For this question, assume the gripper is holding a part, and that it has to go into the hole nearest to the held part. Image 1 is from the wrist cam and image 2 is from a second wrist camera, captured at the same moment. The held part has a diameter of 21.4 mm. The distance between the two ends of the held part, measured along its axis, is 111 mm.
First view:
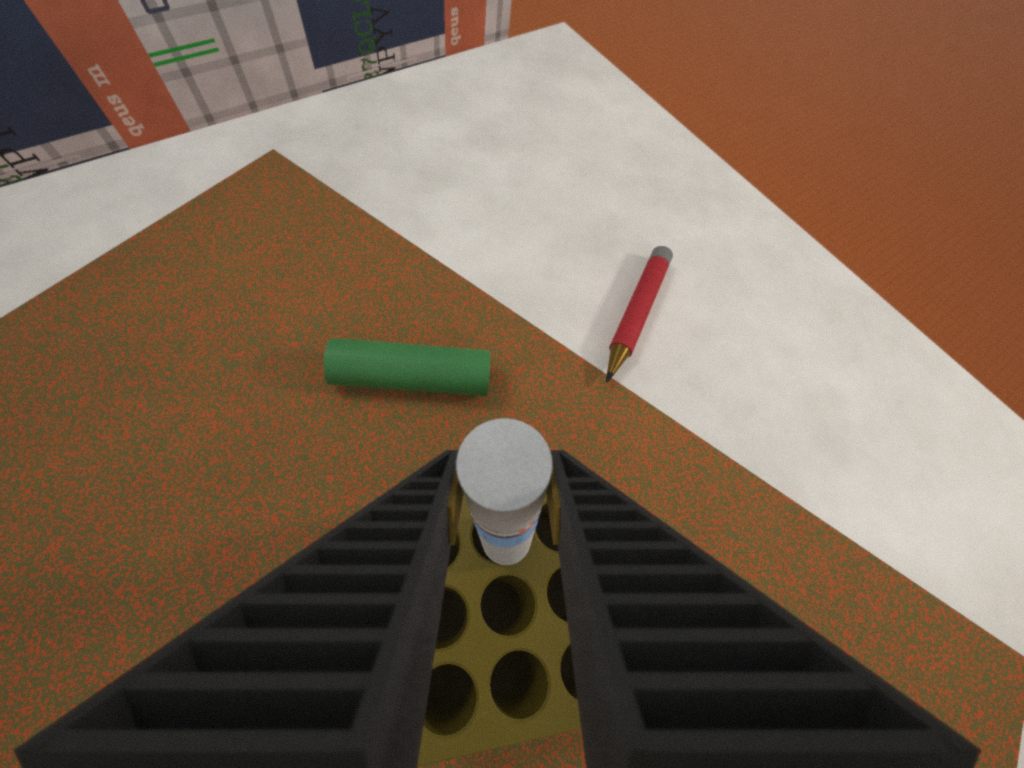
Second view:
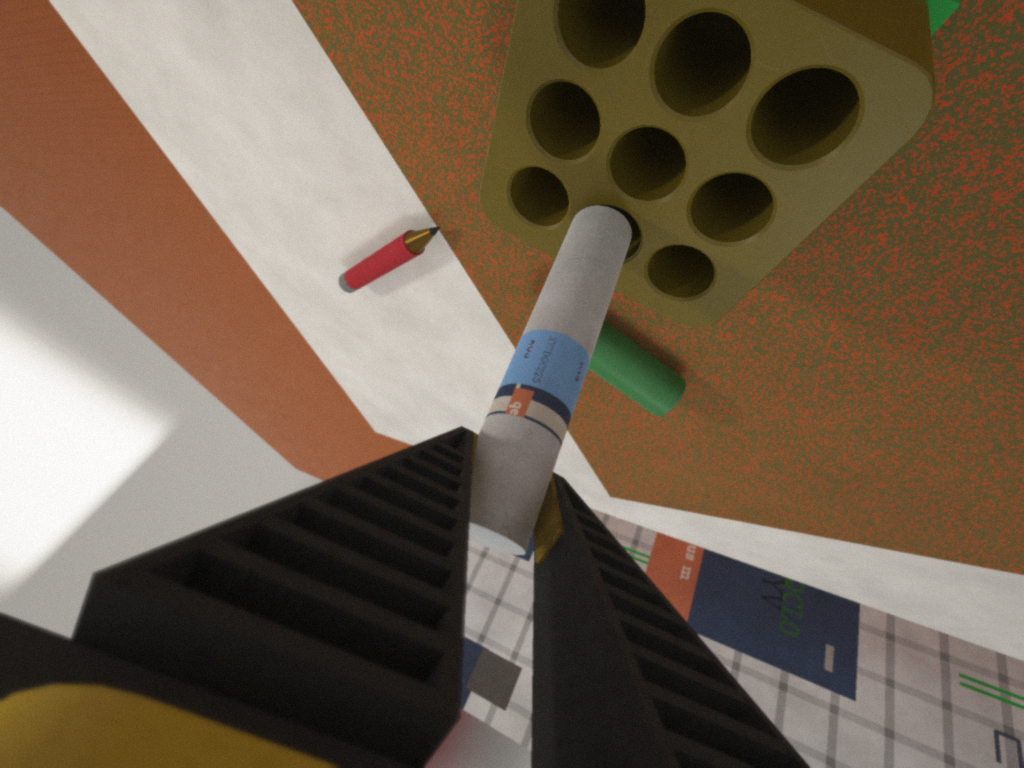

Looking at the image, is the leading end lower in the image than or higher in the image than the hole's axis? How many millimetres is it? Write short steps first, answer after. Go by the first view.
Leading end at [506, 539], hole at [498, 534]
Gap along the axis ≈ 2.3 mm
Pushed straight in, it lands at [506, 540]
Its miss has a component of 5.8 px toward the bottom of the picture
Scale that way ≈ 2.36 px/mm
Offset = 5.8 / 2.36 = 2.5 mm
So: lower, 2.5 mm
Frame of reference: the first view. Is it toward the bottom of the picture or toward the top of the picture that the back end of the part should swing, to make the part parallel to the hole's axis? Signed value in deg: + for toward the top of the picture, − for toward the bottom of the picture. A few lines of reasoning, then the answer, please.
Leading end at [506, 539]
50 mm back along its center line: [505, 516]
If it were straight, that would be at [521, 520]
The difference has a component of 3.4 px toward the top of the picture
At about 3.01 px/mm, that's 3.4 / 3.01 = 1.1 mm
Its back end leans asin(1.1 / 50) = 1° that way, so its leading end points toward the bottom of the picture
So: -1
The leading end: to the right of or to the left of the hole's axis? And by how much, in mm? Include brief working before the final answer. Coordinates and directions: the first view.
Leading end at [506, 539], hole at [498, 534]
Gap along the axis ≈ 2.3 mm
Pushed straight in, it lands at [506, 540]
Its miss has a component of 7.8 px right
Scale that way ≈ 2.25 px/mm
Offset = 7.8 / 2.25 = 3.5 mm
So: right, 3.5 mm
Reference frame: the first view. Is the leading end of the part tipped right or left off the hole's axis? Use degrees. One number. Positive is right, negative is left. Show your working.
Leading end at [506, 539]
50 mm back along its center line: [505, 516]
If it were straight, that would be at [521, 520]
The difference has a component of 15.1 px left
At about 2.92 px/mm, that's 15.1 / 2.92 = 5.2 mm
Its back end leans asin(5.2 / 50) = 6° that way, so its leading end points right
So: 6
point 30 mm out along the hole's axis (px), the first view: [504, 523]
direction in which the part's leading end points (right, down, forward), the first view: [0.00, 0.45, 0.89]
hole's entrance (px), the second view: [608, 236]
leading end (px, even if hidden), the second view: [601, 230]
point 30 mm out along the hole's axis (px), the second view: [578, 290]
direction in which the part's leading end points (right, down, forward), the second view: [0.35, -0.81, 0.47]
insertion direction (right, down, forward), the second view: [0.43, -0.75, 0.50]
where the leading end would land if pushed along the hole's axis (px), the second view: [603, 226]
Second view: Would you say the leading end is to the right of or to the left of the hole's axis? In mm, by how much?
left, 3.1 mm
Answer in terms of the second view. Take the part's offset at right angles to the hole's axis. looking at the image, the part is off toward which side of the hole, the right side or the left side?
the left side
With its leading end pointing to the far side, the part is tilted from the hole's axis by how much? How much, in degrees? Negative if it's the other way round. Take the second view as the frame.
-2
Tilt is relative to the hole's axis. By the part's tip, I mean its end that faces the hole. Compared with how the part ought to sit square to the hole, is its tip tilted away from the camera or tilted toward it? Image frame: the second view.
Toward it
